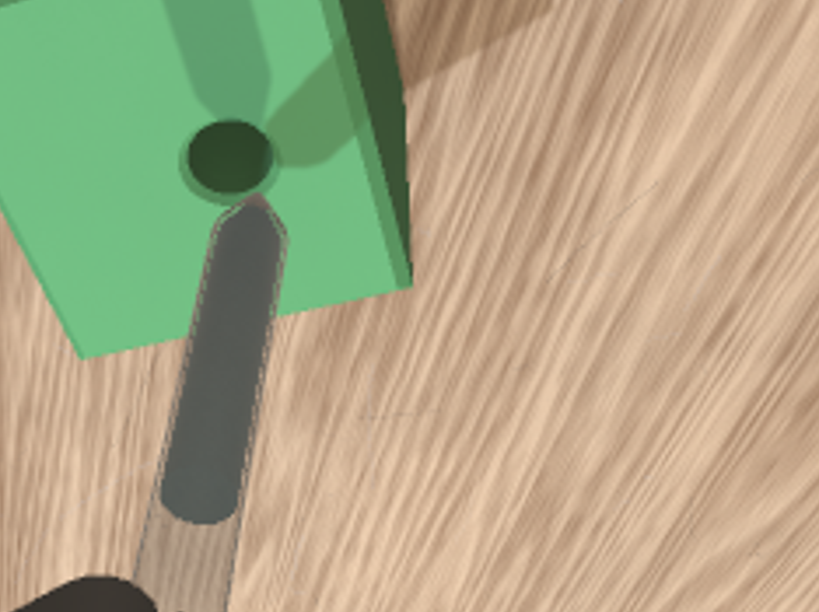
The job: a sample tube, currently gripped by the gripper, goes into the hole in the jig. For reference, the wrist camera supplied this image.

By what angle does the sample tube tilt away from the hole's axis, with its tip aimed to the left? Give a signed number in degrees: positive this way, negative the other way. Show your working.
Tip at x=256, y=201
50 mm back along its center line: x=202, y=476
If it were straight, that would be at x=241, y=513
The difference has a component of 41.0 px to the left
At about 9.85 px/mm, that's 41.0 / 9.85 = 4.2 mm
Its rear end leans asin(4.2 / 50) = 5° that way, so its tip points to the right
Answer: -5
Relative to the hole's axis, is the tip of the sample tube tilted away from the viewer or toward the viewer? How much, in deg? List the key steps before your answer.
Tip at x=256, y=201
50 mm back along its center line: x=202, y=476
If it were straight, that would be at x=241, y=513
The difference has a component of 32.1 px toward the viewer
At about 6.5 px/mm, that's 32.1 / 6.5 = 4.9 mm
Its rear end leans asin(4.9 / 50) = 6° that way, so its tip points away from the viewer
Answer: 6° away
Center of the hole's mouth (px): x=229, y=163
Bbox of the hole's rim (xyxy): [186, 125, 272, 199]
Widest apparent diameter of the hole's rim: 86 px
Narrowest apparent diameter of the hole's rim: 74 px
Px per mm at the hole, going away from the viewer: 6.9
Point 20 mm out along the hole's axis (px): x=222, y=271
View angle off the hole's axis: 36°
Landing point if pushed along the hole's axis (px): x=258, y=173
